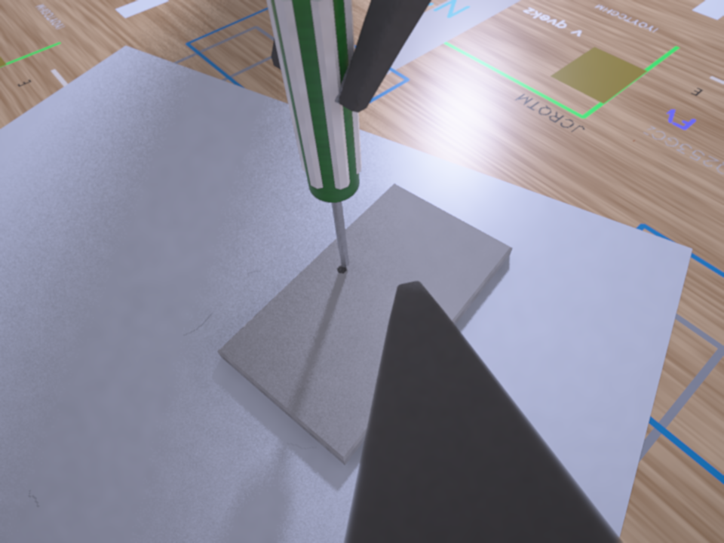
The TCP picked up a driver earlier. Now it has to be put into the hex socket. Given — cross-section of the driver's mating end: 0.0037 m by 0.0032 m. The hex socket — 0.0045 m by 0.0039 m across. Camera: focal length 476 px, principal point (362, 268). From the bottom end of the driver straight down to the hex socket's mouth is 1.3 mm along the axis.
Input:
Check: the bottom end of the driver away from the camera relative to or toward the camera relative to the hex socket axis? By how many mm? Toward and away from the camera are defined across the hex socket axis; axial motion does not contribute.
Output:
away, 1.5 mm

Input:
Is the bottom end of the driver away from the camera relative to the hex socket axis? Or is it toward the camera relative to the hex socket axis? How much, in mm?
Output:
away, 1.5 mm

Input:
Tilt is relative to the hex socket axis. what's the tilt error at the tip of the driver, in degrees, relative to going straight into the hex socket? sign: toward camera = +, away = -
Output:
-3°

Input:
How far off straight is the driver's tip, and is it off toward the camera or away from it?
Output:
3°, away from the camera

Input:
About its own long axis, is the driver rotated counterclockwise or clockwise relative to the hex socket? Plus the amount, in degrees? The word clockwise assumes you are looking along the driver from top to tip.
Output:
Can't tell exactly from this view: somewhere between 8° clockwise and 25° counterclockwise. A closer look or another angle would help.

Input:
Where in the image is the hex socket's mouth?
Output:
(341, 269)

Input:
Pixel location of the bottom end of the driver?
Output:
(345, 264)

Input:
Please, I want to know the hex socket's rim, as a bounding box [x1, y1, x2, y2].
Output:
[336, 265, 346, 273]

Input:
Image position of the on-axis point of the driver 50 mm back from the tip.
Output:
(334, 183)

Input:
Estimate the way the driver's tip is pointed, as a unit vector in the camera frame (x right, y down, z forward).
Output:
[0.04, 0.52, 0.85]

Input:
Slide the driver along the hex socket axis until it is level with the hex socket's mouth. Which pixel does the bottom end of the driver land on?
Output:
(345, 266)

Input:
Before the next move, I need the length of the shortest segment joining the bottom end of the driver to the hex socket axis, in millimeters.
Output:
2.2 mm
